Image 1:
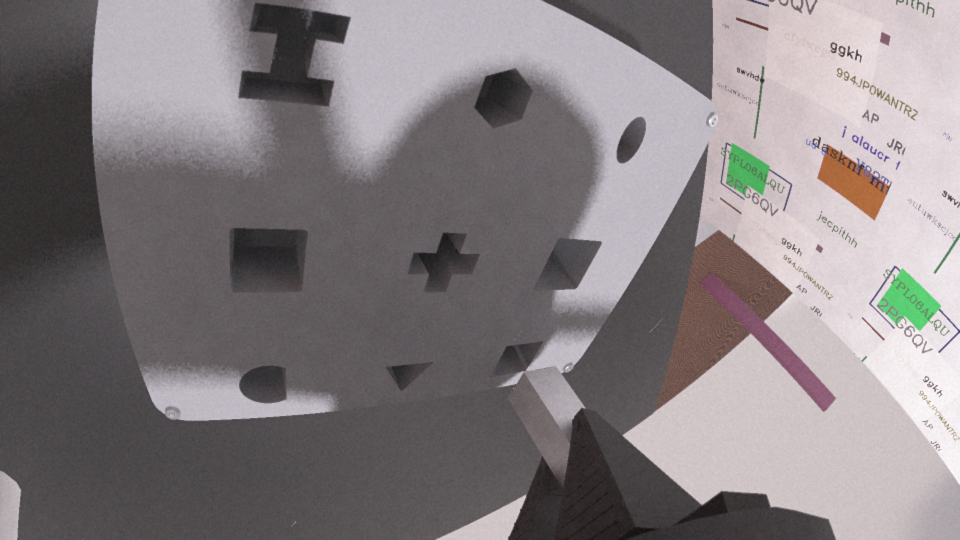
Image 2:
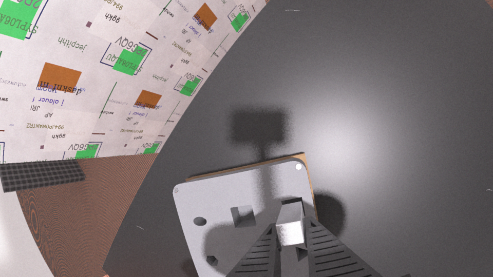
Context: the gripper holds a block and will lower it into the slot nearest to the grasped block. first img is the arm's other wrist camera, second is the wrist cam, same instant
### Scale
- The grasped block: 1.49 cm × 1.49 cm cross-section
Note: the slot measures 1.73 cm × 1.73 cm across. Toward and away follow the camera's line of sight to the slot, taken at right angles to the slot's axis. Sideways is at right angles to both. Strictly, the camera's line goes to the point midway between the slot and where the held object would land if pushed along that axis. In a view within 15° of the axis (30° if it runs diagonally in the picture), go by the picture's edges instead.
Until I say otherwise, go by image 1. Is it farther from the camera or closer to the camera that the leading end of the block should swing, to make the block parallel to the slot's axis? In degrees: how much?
0°
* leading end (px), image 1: (531, 381)
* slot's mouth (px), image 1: (516, 359)
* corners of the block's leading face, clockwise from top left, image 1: (523, 371), (553, 366), (537, 389), (509, 395)
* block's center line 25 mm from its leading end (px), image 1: (566, 435)
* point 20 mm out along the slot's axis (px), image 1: (543, 400)
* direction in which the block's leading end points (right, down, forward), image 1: [-0.42, -0.61, 0.67]
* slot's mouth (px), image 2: (293, 208)
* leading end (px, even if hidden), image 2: (293, 211)
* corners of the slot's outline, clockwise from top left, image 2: (281, 200), (301, 196), (305, 216), (285, 219)
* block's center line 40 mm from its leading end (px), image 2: (290, 233)
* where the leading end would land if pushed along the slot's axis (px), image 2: (294, 207)
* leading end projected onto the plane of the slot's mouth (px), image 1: (517, 360)

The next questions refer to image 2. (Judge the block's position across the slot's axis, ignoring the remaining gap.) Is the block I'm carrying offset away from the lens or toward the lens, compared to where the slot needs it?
It's offset toward the lens.

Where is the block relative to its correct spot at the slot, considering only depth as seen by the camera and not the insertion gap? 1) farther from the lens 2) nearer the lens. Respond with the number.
2
